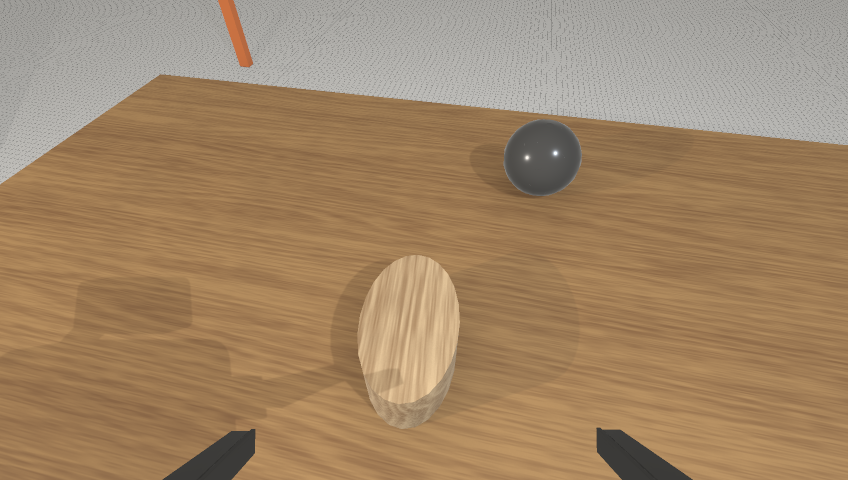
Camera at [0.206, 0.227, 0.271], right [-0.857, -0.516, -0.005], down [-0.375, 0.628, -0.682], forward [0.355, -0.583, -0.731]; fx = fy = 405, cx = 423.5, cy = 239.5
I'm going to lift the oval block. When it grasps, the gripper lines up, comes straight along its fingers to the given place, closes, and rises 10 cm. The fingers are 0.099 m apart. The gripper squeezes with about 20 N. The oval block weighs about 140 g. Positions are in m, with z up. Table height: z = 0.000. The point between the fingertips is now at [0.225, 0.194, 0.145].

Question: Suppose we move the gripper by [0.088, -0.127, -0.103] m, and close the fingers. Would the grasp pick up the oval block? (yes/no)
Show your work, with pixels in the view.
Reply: Open fingertips: [344, 262] and [478, 261]
Their height above the table: 0.042 m
Way in: clear.
The fingers overlap it by 0.002 m from their tips.
They meet a corner or a slope.
That's too steep for friction to hold.
Answer: no

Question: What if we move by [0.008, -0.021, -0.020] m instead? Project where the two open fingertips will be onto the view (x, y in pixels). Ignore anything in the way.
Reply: [300, 391] and [572, 390]

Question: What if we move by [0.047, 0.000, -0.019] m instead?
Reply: [179, 386] and [450, 385]
